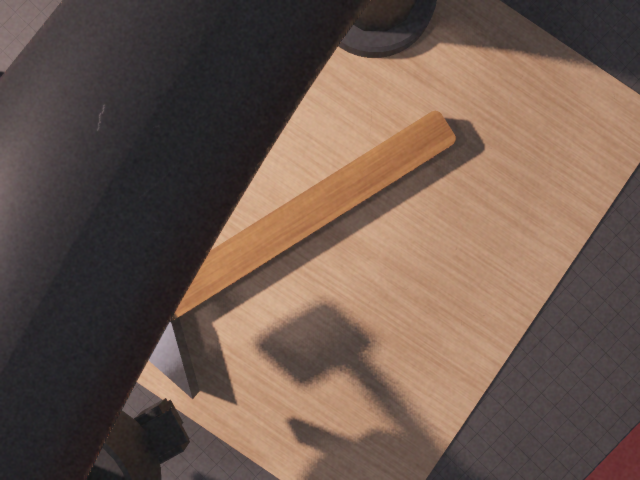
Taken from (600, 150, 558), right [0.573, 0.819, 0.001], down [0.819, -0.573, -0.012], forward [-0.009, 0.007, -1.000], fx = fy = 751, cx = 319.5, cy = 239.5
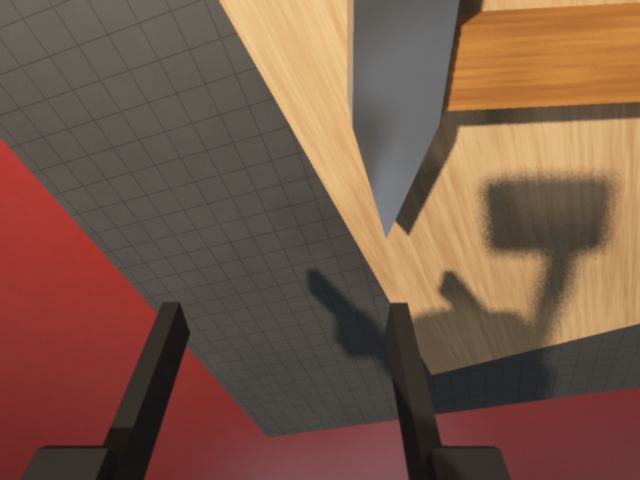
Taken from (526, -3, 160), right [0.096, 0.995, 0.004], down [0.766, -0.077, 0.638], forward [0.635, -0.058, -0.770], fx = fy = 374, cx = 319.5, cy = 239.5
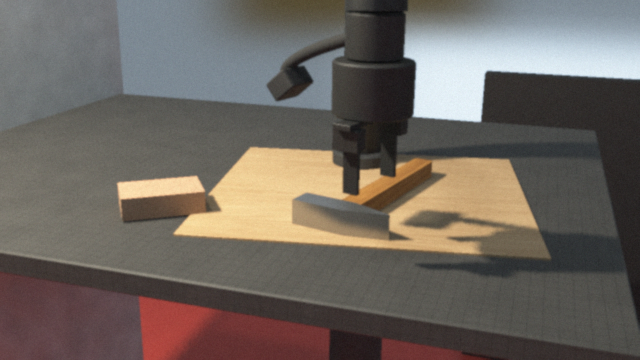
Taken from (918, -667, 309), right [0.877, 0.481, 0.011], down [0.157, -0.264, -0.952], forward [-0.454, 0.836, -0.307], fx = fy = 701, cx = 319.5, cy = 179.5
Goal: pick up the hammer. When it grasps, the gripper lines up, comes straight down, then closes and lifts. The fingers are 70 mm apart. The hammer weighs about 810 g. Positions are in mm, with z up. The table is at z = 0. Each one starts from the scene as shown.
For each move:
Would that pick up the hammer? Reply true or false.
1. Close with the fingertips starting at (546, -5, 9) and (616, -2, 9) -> false
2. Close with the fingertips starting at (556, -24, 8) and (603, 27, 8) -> false
